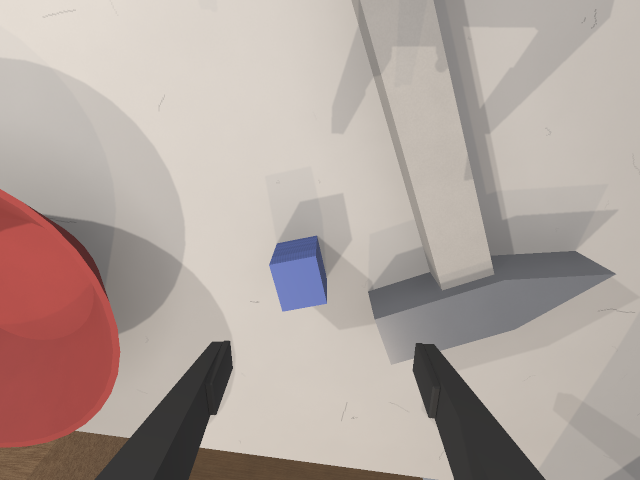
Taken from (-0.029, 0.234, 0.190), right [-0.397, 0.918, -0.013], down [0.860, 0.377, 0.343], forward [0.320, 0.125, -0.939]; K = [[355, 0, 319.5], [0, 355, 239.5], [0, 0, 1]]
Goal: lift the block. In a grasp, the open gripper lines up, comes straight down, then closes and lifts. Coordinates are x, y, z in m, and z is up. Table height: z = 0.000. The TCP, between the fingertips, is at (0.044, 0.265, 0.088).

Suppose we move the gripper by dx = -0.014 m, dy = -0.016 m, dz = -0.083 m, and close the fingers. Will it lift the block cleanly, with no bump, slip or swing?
No.

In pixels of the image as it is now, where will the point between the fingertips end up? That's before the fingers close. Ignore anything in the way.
(306, 227)

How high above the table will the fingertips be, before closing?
0.005 m
